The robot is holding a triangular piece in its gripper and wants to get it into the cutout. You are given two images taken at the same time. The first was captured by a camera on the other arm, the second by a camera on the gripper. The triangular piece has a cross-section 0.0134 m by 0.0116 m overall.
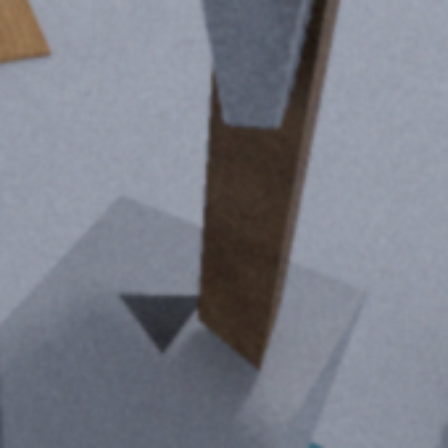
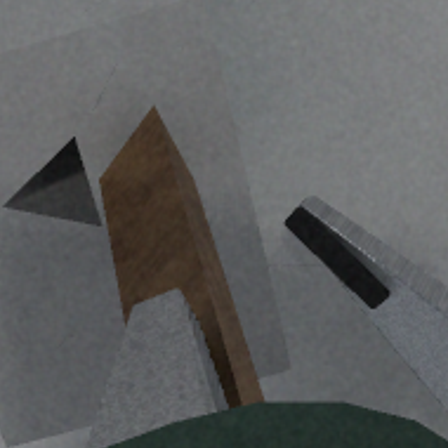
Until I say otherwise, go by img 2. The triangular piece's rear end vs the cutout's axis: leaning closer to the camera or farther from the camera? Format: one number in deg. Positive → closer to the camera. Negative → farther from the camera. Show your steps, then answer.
Tip at x=149, y=155
30 mm back along its center line: x=182, y=281
If it were straight, that would be at x=181, y=260
The difference has a component of 21.9 px farther from the camera
At about 7.61 px/mm, that's 21.9 / 7.61 = 2.9 mm
Its rear end leans asin(2.9 / 30) = 6° that way, so its tip points closer to the camera
Final answer: -6

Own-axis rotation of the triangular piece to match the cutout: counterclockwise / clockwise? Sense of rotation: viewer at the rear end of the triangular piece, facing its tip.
Clockwise

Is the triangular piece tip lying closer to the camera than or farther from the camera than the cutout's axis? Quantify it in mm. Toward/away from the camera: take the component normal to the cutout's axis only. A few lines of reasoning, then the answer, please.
Img 2: tip at x=149, y=155, cutout at x=59, y=190
Img 1: tip at x=245, y=331, cutout at x=162, y=314
Let g be the gap along the axis, d the offset away from img 2's camera, and s the offset to the right in img 2
s ≈ 13.1 mm
In img 2 it looks -3.3 mm out along the axis: 0.42 g + 0.9 d - 0.09 s = -3.3
In img 1 it looks -1.5 mm out along the axis: 0.67 g - 0.64 d - 0.37 s = -1.5
Solving: g = 1.9 mm, d = -3.2 mm
Final answer: Closer, 3.2 mm
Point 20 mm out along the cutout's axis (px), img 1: x=171, y=218
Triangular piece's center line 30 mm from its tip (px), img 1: x=266, y=185
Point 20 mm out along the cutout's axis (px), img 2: x=68, y=259
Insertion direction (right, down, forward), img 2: [-0.10, -0.40, 0.91]
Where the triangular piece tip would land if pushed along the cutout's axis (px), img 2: x=147, y=150
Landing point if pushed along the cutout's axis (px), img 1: x=244, y=338

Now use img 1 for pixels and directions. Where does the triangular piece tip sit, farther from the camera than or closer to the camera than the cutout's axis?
Closer

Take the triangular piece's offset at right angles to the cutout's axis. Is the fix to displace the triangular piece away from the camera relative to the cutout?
Yes

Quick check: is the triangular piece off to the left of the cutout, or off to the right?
It's off to the right.

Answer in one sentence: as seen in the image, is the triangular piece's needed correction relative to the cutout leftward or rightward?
Its needed correction is leftward.
